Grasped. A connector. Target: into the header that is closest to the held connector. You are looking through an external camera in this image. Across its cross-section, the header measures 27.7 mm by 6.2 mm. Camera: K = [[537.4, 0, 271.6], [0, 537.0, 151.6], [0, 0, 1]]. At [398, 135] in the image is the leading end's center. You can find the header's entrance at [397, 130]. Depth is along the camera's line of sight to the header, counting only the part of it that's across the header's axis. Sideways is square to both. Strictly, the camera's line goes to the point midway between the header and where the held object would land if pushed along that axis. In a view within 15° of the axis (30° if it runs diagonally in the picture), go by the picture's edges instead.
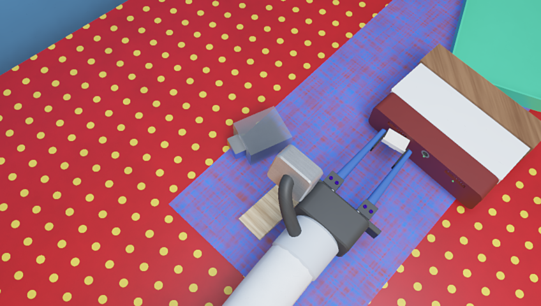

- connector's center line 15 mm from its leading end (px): [393, 144]
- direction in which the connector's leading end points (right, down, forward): [0.50, -0.72, 0.48]
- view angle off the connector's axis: 53.1 degrees
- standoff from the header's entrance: 4 mm
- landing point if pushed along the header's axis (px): [401, 133]

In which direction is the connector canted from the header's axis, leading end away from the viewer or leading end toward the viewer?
away

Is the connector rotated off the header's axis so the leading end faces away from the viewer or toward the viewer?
away

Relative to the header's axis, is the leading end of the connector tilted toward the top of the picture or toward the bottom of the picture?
up

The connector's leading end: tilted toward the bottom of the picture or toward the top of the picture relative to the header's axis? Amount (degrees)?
up, 14.4 degrees

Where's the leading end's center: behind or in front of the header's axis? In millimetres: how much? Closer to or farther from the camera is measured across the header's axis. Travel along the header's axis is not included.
Hard to tell from this view: somewhere between 10 mm in front and 0 mm. I'd look again from closer, or from another side.

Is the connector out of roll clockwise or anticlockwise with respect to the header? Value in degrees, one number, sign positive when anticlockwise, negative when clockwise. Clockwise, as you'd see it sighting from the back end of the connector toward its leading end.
-5.6
